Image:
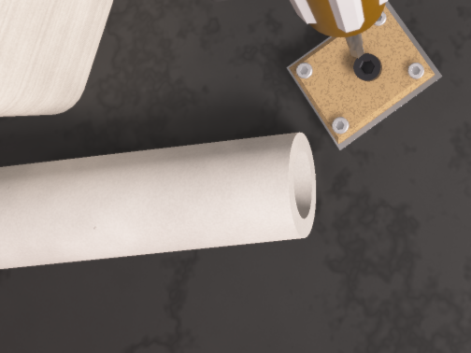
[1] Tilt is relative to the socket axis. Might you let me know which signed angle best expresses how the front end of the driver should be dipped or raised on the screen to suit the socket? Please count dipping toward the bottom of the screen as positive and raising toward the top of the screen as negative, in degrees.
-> -9°

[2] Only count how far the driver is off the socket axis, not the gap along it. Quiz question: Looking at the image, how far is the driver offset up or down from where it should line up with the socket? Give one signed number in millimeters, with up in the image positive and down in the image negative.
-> +2 mm

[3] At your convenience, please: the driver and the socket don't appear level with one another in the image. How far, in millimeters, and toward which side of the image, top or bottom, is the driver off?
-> Toward the top, 2 mm

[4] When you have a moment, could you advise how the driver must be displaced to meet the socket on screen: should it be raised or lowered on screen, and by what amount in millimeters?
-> Lowered, 2 mm

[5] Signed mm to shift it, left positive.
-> 3 mm

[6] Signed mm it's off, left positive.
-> -3 mm

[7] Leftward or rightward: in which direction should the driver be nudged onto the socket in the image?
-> Leftward

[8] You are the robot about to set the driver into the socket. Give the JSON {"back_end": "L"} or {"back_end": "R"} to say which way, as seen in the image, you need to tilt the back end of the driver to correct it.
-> {"back_end": "L"}
